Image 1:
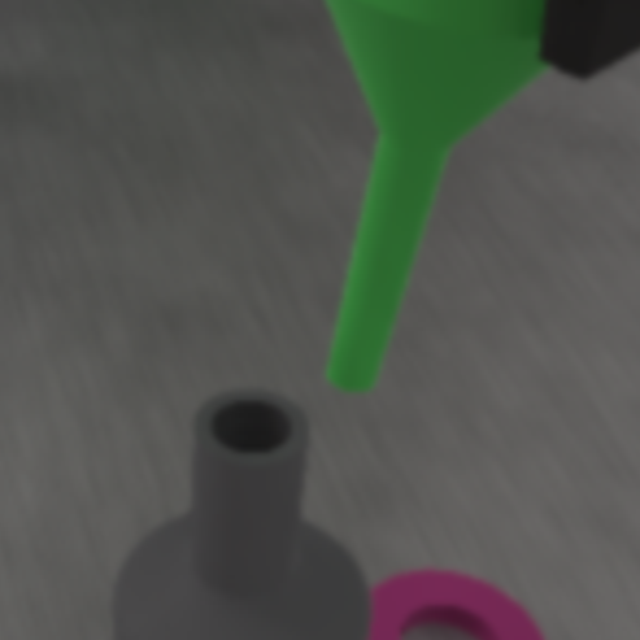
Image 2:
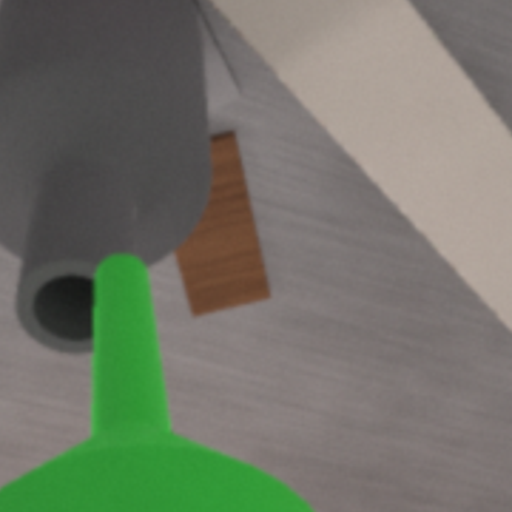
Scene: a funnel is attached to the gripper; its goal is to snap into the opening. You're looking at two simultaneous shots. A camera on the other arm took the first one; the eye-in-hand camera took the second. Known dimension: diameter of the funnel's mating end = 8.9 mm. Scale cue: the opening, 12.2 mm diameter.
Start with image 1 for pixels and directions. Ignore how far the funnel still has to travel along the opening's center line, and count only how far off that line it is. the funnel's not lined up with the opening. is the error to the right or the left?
to the right
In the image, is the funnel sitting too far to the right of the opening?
Yes
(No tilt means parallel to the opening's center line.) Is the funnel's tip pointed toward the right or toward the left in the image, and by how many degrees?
Toward the left, 6.8°
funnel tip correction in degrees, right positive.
6.8
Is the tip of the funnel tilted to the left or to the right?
The tip is tilted to the left.
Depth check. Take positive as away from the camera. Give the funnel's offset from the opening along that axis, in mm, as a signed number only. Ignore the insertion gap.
+2
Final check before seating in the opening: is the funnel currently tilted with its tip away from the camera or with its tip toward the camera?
It is tilted with its tip 1.9° toward the camera.
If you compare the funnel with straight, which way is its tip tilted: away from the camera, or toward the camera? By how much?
Toward the camera, 1.9 degrees
